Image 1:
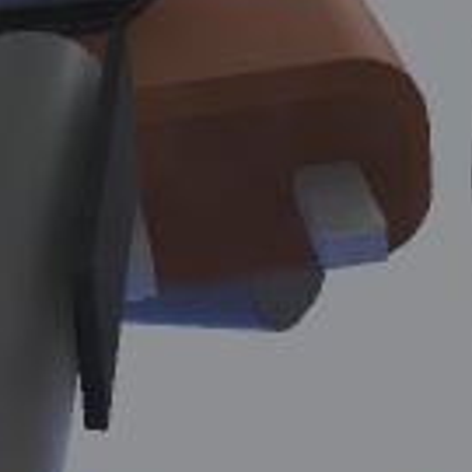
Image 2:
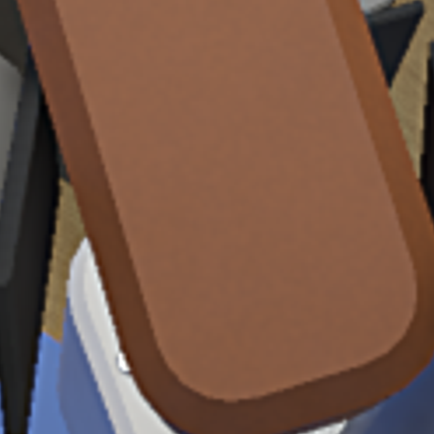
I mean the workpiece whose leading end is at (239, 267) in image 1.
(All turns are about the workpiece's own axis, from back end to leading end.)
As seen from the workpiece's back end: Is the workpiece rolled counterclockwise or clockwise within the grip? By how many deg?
17° counterclockwise
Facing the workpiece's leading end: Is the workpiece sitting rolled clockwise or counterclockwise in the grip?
clockwise
